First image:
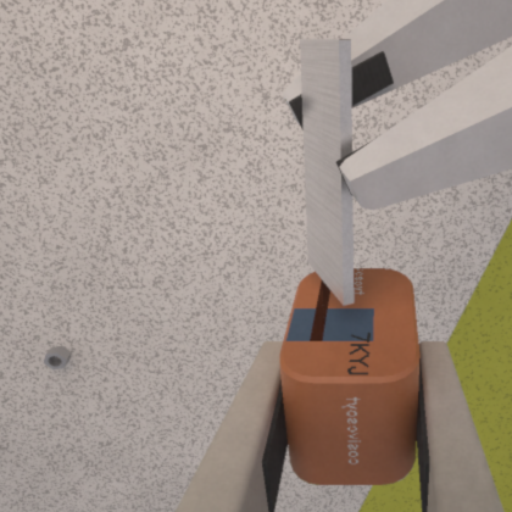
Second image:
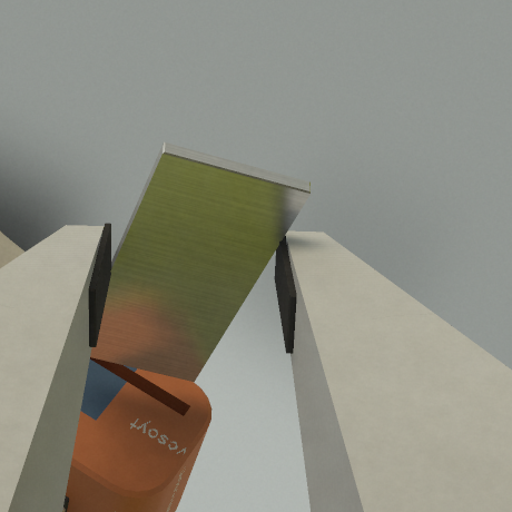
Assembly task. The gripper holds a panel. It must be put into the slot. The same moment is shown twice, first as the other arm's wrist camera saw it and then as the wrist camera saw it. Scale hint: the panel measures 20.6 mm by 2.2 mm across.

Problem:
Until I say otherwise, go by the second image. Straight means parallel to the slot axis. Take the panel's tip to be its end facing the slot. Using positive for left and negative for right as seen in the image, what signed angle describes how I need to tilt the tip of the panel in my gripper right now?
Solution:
-7°

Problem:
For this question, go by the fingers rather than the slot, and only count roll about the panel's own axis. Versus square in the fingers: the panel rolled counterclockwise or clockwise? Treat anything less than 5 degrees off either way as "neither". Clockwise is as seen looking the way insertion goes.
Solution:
neither

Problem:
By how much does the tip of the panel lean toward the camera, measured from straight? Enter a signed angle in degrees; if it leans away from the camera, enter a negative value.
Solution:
-3°

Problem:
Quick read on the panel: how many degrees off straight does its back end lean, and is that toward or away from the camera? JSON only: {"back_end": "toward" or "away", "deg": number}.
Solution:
{"back_end": "toward", "deg": 3}

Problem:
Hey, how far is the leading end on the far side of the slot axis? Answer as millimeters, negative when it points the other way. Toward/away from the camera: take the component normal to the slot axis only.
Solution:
-1.6

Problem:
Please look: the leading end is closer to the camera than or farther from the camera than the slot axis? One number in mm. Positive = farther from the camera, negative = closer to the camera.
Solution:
-1.6

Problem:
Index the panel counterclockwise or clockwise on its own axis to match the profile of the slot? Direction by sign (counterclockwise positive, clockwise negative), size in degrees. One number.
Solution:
-27

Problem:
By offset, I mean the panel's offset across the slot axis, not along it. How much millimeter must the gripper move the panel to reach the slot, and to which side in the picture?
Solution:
0.7 mm to the right

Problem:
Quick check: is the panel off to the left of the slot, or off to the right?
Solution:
It's off to the left.

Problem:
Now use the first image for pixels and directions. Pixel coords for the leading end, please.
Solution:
(329, 281)

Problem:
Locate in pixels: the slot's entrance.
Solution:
(322, 306)

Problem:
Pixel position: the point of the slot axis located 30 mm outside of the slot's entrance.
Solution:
(314, 176)

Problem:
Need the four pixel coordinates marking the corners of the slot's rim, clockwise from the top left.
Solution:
(321, 277), (332, 277), (322, 341), (309, 341)

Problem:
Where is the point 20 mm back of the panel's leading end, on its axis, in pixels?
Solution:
(326, 189)

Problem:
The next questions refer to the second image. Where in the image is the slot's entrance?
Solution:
(134, 379)

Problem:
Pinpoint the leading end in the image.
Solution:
(135, 363)

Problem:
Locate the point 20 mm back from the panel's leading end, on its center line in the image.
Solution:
(171, 293)

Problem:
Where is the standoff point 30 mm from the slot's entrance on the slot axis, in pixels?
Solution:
(168, 261)

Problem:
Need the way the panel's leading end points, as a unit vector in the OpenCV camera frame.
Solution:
[-0.28, 0.64, 0.71]

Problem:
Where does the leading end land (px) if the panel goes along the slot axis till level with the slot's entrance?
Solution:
(128, 385)

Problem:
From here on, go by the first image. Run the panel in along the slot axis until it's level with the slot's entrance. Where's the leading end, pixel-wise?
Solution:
(330, 306)

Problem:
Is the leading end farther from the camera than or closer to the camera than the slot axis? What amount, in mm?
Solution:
0.4 mm closer
